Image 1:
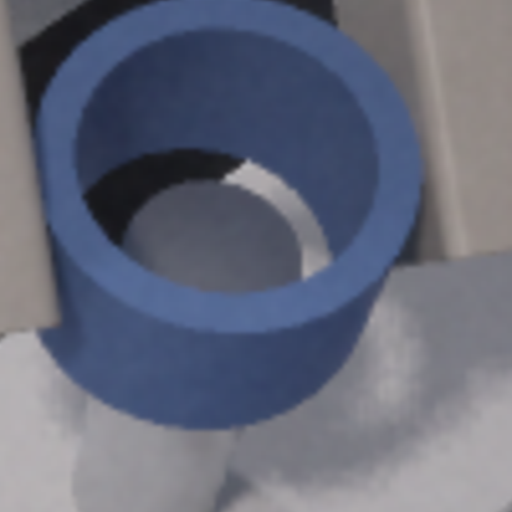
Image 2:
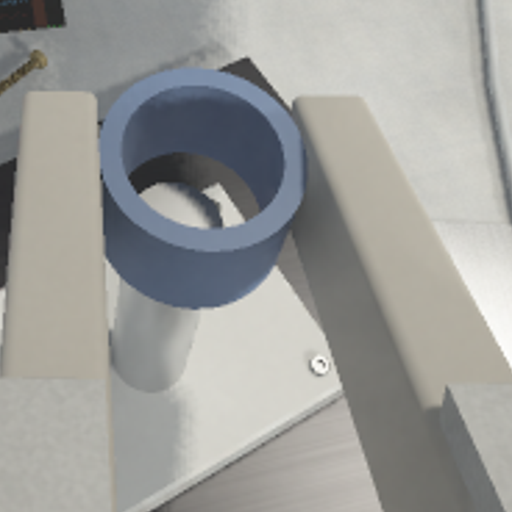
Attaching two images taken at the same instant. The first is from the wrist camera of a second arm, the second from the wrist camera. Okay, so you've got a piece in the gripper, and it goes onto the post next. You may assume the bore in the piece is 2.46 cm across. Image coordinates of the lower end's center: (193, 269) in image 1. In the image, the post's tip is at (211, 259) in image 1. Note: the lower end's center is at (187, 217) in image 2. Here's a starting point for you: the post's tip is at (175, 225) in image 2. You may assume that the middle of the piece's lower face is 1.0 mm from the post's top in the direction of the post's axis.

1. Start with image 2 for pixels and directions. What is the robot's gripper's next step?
It's lined up and straight, so guide it straight on.
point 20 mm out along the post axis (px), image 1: (244, 152)
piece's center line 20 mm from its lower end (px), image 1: (224, 161)
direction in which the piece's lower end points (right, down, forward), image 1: [0.04, 0.40, 0.91]
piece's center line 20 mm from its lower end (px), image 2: (201, 155)
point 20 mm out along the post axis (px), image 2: (188, 164)
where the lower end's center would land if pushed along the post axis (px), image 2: (187, 219)
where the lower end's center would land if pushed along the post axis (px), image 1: (192, 274)
